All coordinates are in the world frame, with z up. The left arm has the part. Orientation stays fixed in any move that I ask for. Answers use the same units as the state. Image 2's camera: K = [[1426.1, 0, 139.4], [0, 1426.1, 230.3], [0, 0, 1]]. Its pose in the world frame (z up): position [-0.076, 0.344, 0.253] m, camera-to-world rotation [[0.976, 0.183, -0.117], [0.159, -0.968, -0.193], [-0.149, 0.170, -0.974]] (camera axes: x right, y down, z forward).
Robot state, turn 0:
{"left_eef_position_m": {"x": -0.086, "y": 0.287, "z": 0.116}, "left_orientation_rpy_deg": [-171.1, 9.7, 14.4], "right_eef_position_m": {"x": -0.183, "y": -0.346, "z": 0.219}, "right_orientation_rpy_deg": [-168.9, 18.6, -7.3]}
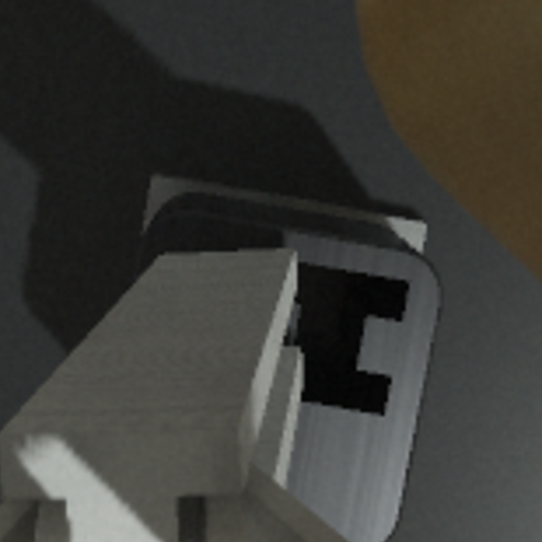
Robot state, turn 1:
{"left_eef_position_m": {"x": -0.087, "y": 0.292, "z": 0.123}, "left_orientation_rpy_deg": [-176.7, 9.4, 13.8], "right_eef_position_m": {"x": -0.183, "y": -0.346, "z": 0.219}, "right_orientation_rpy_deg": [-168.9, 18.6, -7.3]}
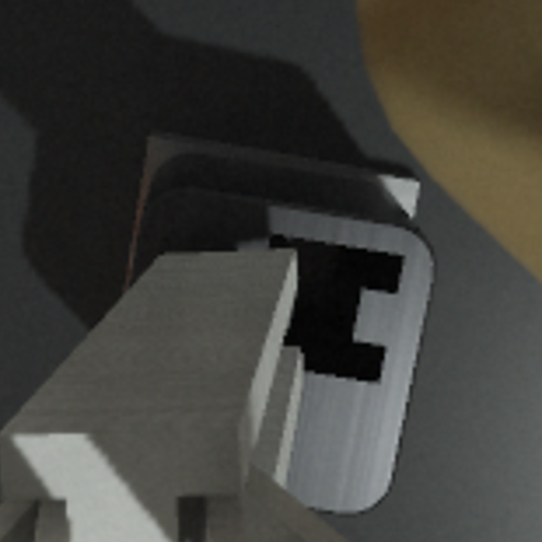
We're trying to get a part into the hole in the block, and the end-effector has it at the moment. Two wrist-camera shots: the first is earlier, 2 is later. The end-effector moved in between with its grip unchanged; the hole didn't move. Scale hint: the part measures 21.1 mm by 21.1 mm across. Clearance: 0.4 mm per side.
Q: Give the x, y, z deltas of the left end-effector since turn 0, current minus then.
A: {"x": -0.001, "y": 0.005, "z": 0.007}
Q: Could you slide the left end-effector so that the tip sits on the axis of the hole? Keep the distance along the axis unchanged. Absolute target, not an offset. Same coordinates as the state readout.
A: {"x": -0.072, "y": 0.294, "z": 0.121}
